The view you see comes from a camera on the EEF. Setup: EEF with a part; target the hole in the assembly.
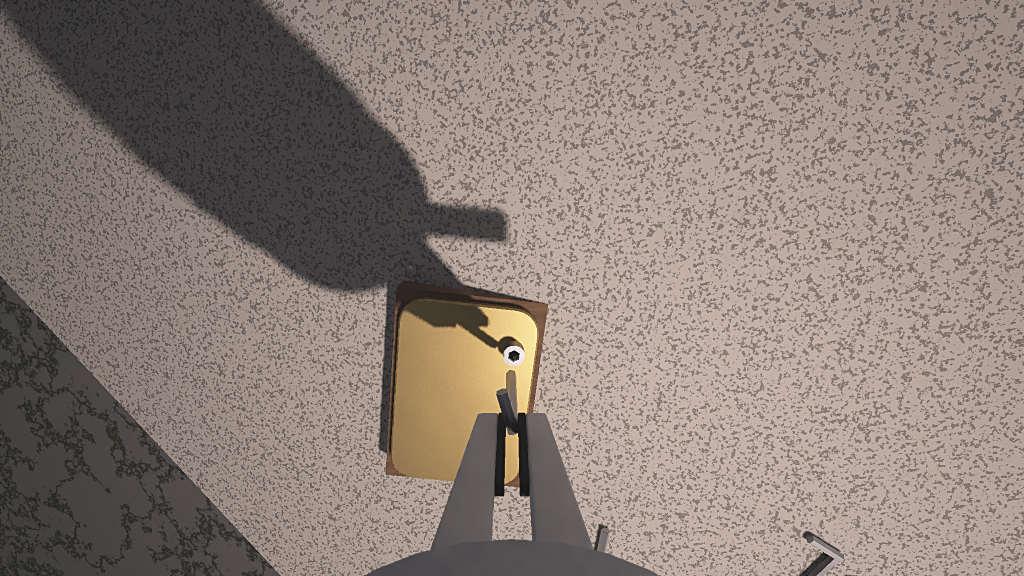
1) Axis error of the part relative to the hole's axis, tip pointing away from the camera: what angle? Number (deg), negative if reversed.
-2
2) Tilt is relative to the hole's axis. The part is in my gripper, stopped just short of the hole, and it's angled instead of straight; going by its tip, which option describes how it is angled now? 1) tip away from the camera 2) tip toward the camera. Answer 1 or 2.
2
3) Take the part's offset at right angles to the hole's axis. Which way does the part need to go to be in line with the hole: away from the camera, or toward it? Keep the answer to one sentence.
It needs to go toward the camera.
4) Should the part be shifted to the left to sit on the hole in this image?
No
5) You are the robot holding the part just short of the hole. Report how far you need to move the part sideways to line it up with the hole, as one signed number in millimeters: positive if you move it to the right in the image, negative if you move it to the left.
+1 mm
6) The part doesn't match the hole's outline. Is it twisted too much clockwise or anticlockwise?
anticlockwise
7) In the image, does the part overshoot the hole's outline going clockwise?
No.
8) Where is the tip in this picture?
(511, 373)
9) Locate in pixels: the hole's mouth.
(513, 356)
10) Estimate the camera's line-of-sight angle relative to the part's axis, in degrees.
27
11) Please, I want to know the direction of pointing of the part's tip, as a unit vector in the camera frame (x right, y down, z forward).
[-0.01, -0.28, 0.96]
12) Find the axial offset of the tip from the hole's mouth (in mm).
10
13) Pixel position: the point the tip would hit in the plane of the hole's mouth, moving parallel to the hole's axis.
(510, 363)
